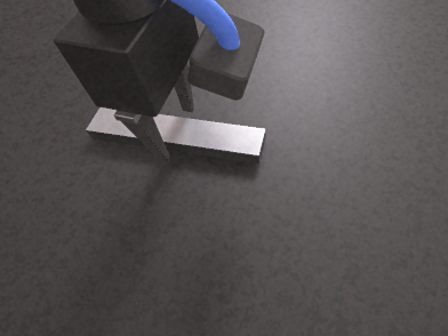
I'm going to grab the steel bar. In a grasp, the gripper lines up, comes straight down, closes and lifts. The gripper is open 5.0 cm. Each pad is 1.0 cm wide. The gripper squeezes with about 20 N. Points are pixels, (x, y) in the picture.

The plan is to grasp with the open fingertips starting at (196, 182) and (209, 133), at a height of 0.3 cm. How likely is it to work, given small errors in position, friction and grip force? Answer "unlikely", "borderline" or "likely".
unlikely
